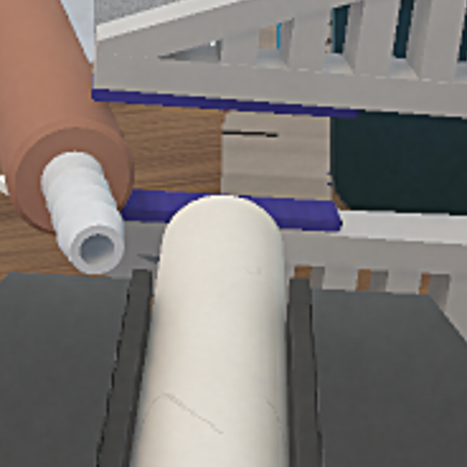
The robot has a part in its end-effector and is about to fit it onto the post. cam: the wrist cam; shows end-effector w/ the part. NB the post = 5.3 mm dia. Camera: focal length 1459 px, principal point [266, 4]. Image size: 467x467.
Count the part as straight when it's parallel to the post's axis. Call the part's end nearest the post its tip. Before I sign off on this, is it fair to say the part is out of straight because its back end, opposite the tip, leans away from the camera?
No

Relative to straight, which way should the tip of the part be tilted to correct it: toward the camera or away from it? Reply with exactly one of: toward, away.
toward

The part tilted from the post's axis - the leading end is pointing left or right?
Right

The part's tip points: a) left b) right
b
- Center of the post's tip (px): [97, 249]
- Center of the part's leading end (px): [222, 249]
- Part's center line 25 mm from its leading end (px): [211, 439]
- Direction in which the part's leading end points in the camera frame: [0.00, -0.29, 0.96]
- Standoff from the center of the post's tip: 0.0025 m
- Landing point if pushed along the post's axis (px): [215, 235]
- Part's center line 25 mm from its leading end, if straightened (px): [321, 435]
